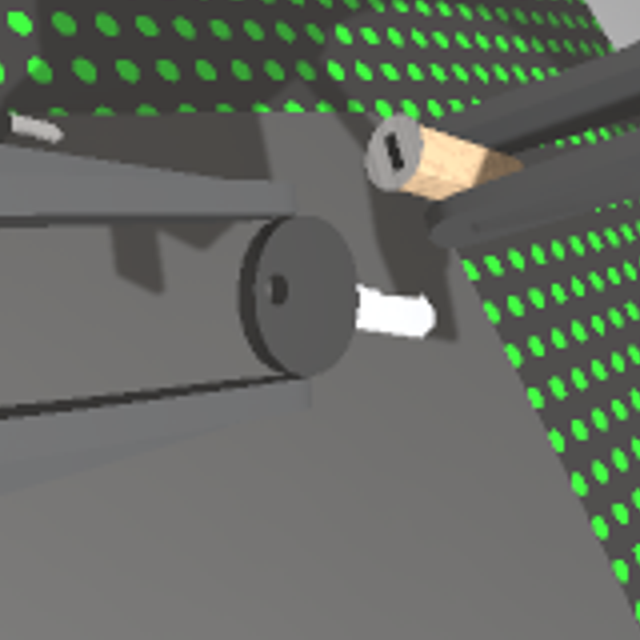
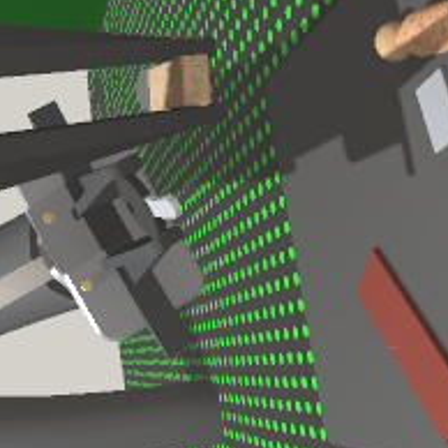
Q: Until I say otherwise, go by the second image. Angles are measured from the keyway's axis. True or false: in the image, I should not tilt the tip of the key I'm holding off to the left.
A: False

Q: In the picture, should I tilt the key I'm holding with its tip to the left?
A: Yes

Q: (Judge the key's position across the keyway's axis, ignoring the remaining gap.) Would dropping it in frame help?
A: No

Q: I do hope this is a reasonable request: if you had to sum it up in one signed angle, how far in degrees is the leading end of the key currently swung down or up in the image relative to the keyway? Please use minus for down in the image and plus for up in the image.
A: +5°

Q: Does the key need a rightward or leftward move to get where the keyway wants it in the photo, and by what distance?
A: Leftward, 4.1 mm

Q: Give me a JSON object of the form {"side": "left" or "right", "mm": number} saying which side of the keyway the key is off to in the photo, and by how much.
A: {"side": "right", "mm": 4.1}
